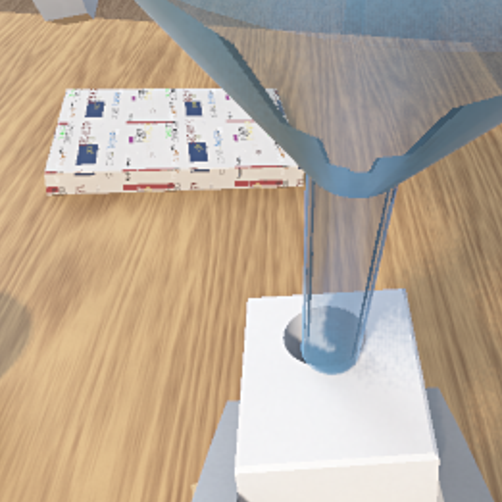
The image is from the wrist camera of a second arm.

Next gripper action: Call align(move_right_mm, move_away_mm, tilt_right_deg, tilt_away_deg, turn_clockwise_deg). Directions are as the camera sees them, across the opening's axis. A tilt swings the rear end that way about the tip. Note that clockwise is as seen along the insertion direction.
align(-0.8, 4.5, -6, 11, 0)

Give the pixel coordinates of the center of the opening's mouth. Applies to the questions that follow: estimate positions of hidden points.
[324, 334]

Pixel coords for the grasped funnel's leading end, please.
[330, 349]

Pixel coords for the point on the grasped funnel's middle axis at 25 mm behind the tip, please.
[343, 245]

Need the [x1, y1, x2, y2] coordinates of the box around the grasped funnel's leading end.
[301, 325, 359, 374]

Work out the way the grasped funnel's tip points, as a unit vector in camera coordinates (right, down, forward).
[-0.08, 0.73, 0.68]

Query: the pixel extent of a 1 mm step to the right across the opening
6.0

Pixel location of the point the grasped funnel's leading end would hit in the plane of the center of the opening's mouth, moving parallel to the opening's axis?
[330, 354]
